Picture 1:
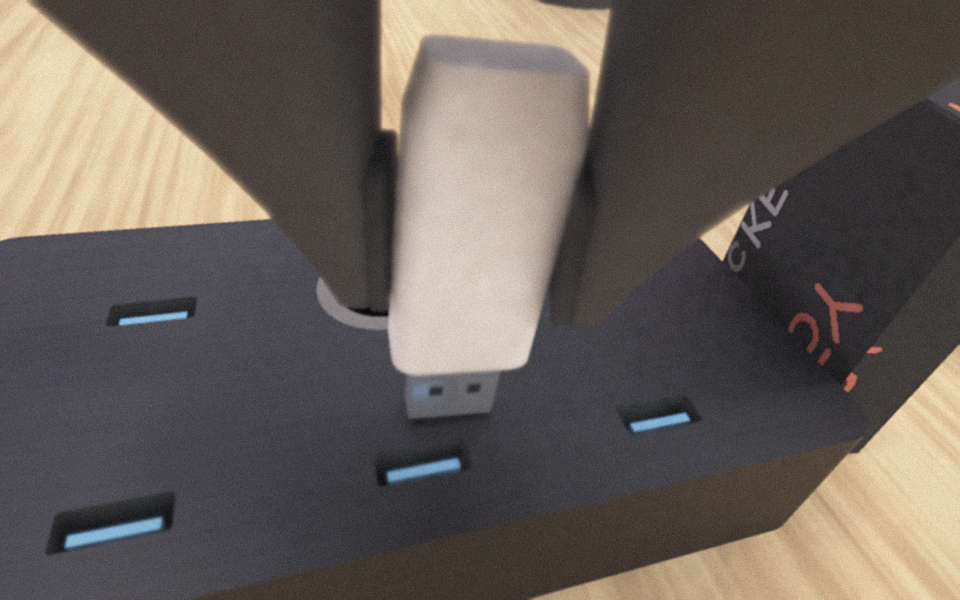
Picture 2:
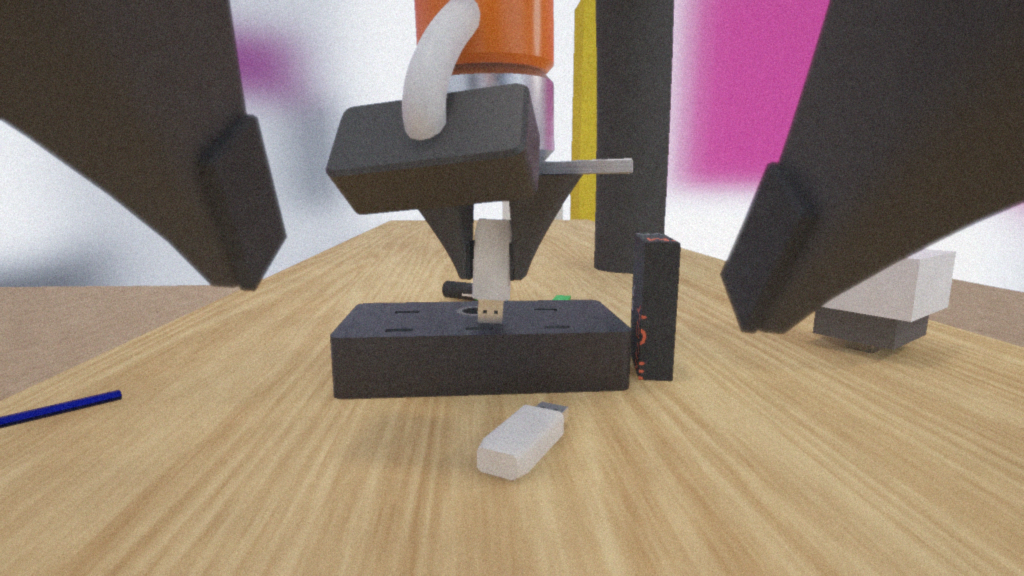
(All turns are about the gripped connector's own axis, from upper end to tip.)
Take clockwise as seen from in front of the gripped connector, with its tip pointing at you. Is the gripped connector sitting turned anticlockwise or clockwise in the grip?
clockwise
